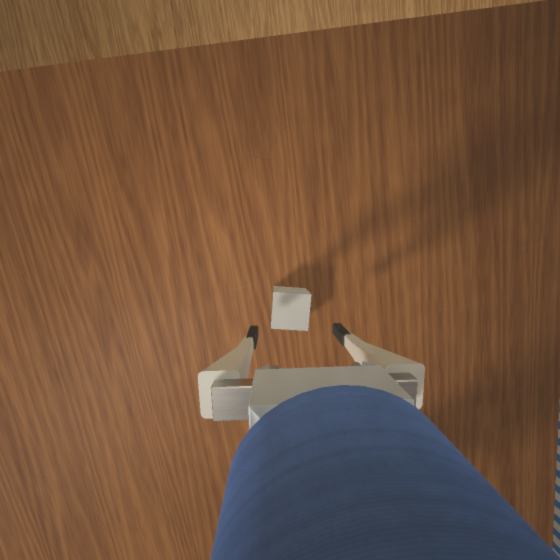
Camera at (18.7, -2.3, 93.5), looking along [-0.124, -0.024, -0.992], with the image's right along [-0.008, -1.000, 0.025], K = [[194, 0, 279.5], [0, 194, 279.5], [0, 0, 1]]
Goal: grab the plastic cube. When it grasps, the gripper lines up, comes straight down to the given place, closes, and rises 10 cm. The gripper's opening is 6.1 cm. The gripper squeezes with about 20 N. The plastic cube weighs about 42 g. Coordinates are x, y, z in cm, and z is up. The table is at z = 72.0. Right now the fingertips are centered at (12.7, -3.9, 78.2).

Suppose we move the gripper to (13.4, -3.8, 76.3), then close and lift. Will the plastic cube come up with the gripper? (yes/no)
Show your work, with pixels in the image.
Open fingertips: (258, 315) and (325, 313)
Their height above the table: 4.3 cm
Way in: clear.
Between the pads: nothing. They close 0.8 cm short of it.
Answer: no

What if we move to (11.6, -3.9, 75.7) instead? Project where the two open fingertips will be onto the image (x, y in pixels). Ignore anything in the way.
(261, 331) and (324, 329)

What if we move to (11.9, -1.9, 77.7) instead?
(236, 338) and (307, 335)

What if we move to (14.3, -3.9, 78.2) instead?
(258, 311) and (332, 308)
